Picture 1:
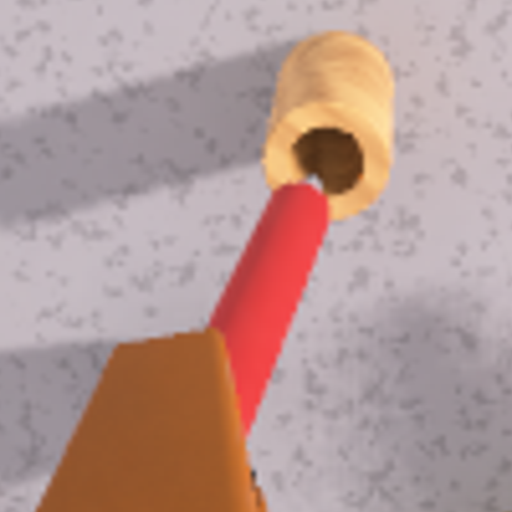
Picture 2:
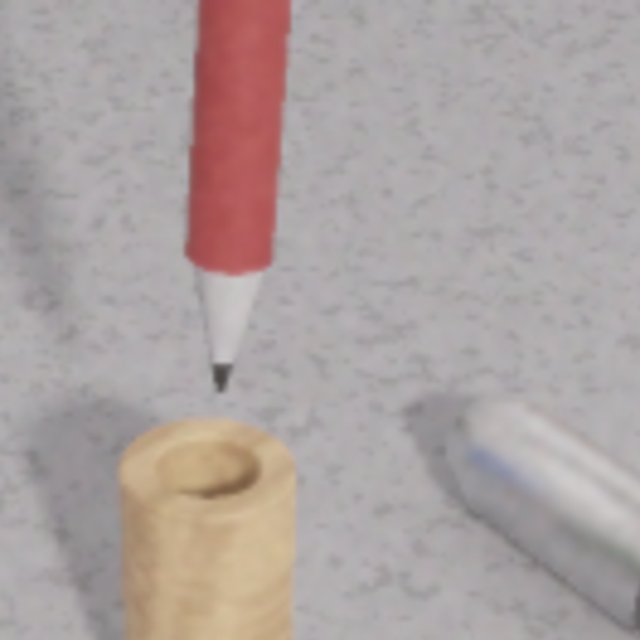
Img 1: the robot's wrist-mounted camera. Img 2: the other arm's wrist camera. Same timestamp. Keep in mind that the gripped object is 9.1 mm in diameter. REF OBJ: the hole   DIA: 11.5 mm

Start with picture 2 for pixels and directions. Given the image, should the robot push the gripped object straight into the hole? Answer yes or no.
No. Swing the gripped object's tail end 3 degrees to the left and 5 degrees nearer to the camera, pivoting on its leading end. Move the gripped object 1 mm to the left and 1 mm nearer to the camera. Then push it straight in.

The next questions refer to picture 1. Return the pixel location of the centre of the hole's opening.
(326, 162)

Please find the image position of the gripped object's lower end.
(314, 176)

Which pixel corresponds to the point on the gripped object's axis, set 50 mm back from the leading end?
(254, 313)

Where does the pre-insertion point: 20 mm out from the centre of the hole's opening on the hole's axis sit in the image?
(319, 216)

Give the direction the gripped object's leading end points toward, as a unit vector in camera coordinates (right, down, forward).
[0.16, -0.29, 0.94]

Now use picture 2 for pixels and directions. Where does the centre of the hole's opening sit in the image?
(207, 466)

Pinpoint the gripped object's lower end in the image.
(220, 391)

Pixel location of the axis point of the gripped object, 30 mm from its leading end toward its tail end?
(237, 112)

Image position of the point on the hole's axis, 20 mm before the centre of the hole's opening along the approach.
(207, 299)

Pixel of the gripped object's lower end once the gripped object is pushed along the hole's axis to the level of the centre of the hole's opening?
(220, 459)

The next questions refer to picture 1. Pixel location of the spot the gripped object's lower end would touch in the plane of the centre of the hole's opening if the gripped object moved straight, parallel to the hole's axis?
(317, 154)
